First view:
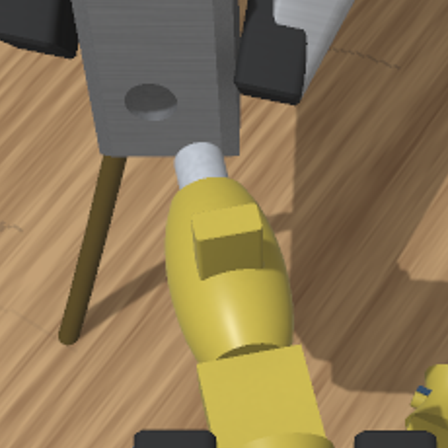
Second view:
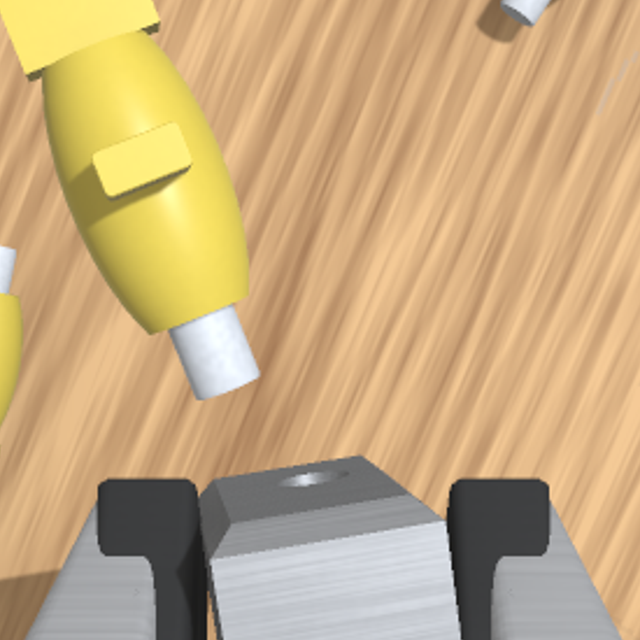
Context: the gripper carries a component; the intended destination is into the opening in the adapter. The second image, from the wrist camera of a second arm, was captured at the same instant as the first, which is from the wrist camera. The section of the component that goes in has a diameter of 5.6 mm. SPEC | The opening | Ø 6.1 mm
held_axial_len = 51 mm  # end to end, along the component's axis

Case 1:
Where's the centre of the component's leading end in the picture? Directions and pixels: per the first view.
(198, 158)
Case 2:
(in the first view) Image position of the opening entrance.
(151, 102)
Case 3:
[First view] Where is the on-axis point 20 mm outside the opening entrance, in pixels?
(142, 245)
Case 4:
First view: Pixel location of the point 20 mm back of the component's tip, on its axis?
(234, 305)
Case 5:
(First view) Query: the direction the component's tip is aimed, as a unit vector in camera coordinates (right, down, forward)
[-0.22, -0.89, 0.41]
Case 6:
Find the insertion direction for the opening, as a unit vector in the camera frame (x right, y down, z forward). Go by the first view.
[0.00, -0.90, 0.43]
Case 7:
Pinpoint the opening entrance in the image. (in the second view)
(312, 478)
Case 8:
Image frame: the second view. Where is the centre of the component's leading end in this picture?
(228, 388)
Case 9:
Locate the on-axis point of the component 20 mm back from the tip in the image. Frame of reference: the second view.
(132, 148)
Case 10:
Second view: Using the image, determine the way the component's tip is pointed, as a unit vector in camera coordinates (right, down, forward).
[0.36, 0.90, 0.22]
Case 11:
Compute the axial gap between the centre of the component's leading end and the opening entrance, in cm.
0.84 cm
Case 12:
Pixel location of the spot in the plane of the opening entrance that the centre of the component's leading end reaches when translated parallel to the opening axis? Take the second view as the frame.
(245, 490)
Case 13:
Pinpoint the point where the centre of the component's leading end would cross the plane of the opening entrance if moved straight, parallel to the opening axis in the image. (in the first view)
(200, 100)
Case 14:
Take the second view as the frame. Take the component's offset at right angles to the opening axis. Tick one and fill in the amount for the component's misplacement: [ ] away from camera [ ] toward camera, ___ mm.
Toward camera, 0.8 mm
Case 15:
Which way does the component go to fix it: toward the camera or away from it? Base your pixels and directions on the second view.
Away from the camera, 0.8 mm.
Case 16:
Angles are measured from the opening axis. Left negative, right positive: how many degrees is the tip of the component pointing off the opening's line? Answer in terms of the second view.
13°
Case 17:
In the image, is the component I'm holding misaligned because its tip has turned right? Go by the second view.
Yes
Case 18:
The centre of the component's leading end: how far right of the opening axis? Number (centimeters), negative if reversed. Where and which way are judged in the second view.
-0.57
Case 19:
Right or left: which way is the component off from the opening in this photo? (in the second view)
It's off to the left.
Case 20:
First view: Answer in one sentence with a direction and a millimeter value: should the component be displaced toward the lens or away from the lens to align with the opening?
It should be displaced 1.0 mm away from the lens.
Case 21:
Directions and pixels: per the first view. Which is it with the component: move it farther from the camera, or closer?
Move it farther from the camera, 1.0 mm.
